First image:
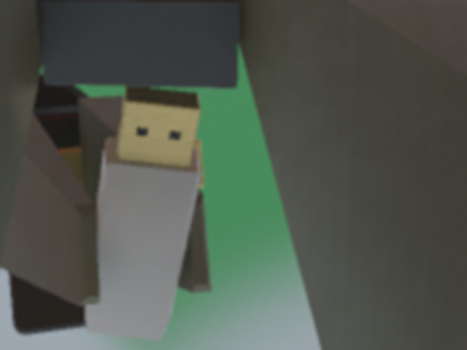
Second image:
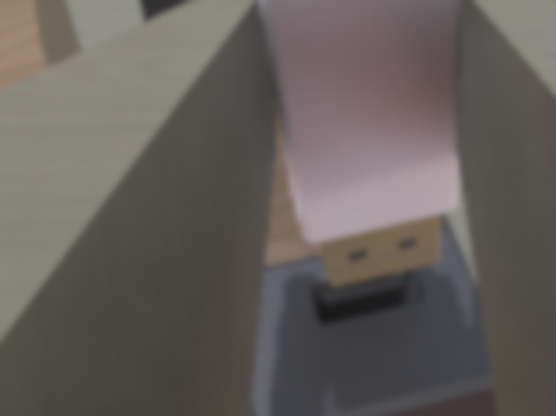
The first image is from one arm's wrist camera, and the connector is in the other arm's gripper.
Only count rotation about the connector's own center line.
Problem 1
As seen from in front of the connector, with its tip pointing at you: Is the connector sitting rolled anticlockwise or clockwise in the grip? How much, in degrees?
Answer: Clockwise, 13°
